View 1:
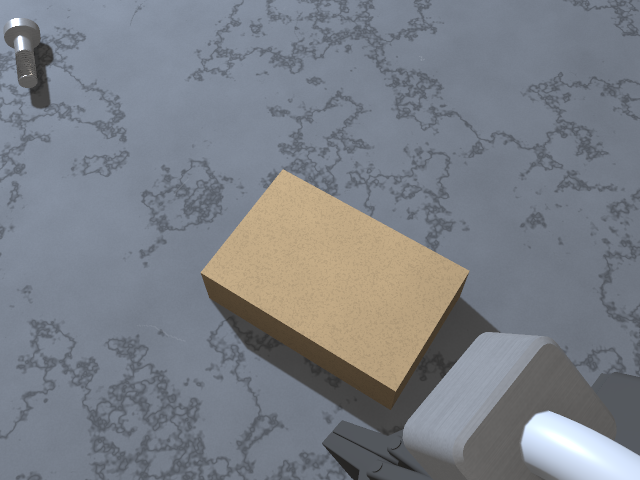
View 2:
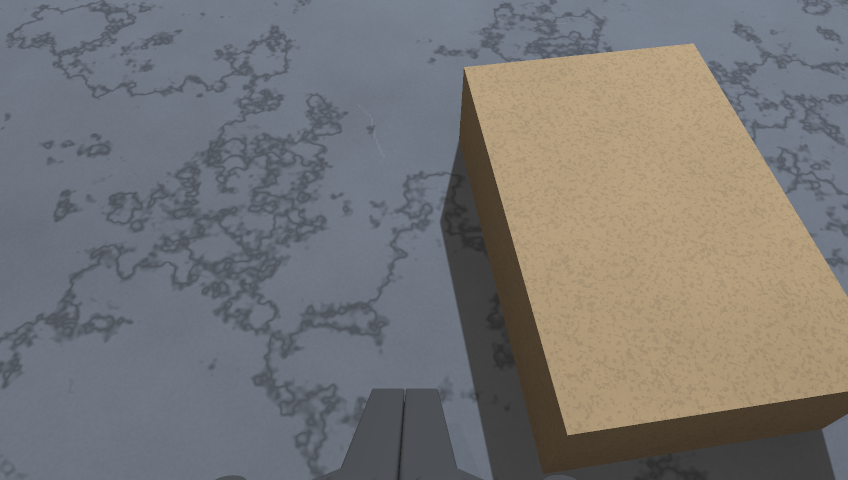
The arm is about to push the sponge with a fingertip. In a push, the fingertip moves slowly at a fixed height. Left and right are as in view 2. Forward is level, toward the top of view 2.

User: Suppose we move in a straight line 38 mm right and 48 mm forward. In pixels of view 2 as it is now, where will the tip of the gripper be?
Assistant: [572, 234]

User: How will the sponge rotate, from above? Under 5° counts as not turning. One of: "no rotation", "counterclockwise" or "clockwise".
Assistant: no rotation

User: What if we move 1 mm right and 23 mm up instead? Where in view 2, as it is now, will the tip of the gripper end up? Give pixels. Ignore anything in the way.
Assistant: [411, 401]
